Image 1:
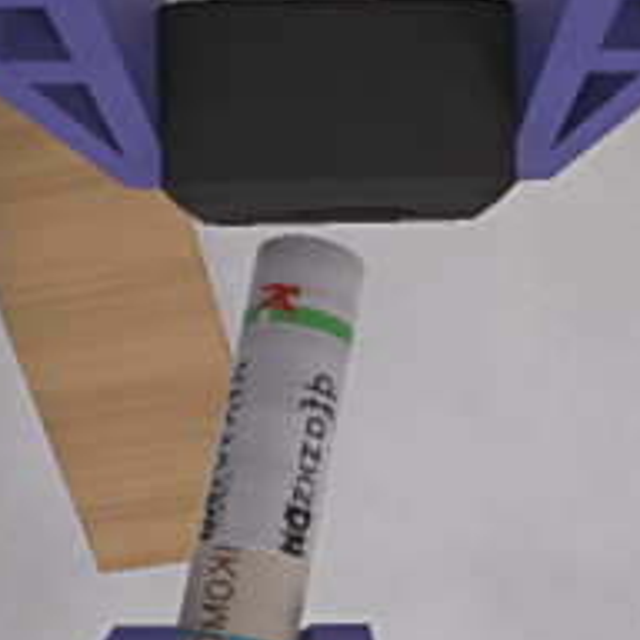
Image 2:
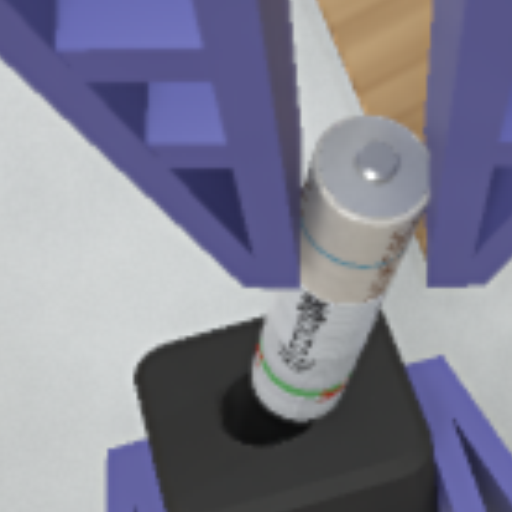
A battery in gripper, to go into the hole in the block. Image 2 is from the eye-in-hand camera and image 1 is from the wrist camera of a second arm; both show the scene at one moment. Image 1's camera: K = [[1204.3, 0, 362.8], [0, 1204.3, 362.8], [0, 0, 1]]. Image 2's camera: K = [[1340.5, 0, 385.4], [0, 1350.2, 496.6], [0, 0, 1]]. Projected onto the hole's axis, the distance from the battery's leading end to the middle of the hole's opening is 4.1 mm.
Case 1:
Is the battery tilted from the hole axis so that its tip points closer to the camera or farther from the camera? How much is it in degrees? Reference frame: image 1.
farther, 20 degrees
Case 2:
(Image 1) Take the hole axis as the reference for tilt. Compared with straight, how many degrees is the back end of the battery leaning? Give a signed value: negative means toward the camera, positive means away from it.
-20°
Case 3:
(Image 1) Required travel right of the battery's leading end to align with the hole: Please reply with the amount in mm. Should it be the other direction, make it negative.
4
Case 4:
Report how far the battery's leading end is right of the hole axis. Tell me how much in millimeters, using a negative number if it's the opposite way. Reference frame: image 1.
-4
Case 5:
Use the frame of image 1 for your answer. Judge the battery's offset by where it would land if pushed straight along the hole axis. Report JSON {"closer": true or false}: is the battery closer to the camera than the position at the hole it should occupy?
{"closer": true}
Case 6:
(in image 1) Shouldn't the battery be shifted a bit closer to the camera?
No
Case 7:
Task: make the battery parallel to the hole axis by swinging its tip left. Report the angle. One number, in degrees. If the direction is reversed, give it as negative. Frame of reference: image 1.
11
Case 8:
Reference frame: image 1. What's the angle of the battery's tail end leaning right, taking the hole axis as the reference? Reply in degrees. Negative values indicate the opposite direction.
-11
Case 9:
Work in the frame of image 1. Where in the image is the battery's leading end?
(312, 256)
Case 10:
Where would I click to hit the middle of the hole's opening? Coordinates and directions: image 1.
(351, 212)
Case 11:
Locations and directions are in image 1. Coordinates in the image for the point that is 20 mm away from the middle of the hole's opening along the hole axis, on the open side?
(356, 420)
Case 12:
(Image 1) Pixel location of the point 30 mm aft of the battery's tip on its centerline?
(250, 568)
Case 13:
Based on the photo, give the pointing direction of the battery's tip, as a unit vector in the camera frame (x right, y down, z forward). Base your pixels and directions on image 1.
[0.17, -0.94, 0.30]
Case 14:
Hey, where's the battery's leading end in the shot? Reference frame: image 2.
(297, 377)
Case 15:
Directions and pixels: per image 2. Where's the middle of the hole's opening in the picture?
(268, 403)
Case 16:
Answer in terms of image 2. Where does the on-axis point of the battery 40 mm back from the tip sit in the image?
(365, 192)
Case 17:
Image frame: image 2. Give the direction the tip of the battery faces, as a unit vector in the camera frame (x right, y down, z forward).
[-0.21, 0.31, 0.93]
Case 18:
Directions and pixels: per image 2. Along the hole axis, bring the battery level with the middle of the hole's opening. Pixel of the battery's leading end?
(302, 400)
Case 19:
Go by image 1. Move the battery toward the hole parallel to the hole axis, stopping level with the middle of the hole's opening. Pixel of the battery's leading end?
(311, 212)
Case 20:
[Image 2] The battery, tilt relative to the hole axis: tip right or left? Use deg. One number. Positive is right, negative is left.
-13
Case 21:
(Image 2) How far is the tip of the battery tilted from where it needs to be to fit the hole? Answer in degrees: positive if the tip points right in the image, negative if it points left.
-13°
